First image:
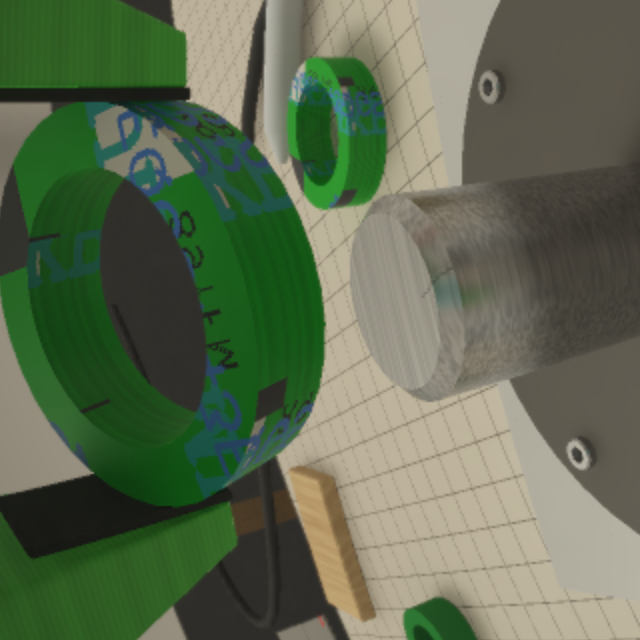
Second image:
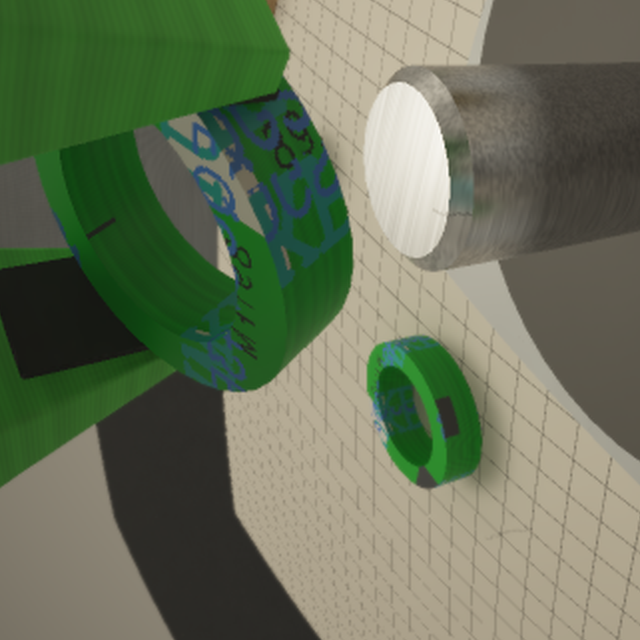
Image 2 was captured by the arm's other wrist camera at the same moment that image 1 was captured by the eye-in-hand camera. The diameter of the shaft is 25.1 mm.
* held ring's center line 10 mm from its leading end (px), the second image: (141, 219)
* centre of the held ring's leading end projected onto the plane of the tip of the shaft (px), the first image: (400, 254)

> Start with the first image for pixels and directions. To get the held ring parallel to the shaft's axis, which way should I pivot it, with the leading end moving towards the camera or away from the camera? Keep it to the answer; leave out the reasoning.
towards

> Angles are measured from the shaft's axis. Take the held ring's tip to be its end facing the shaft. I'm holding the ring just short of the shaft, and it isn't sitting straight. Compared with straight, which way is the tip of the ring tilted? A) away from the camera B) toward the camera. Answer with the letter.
A
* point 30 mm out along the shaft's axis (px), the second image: (166, 187)
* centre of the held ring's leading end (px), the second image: (212, 173)
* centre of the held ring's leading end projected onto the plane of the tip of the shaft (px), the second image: (430, 158)
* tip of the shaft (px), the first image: (390, 302)

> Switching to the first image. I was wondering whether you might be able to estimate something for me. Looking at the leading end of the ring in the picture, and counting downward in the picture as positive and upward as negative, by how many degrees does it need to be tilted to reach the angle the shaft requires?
+6°

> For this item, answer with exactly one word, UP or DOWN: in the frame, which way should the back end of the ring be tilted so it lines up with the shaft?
UP
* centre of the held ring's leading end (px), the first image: (180, 289)
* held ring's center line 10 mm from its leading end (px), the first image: (110, 310)
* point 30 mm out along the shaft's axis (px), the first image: (150, 348)

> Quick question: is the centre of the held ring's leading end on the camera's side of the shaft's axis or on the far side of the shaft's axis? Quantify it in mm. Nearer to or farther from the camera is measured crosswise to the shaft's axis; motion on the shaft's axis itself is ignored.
camera's side, 4.7 mm

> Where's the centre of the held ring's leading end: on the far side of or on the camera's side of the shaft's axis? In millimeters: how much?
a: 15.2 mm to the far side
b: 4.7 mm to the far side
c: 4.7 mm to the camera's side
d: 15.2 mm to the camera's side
c
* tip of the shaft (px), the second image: (403, 170)
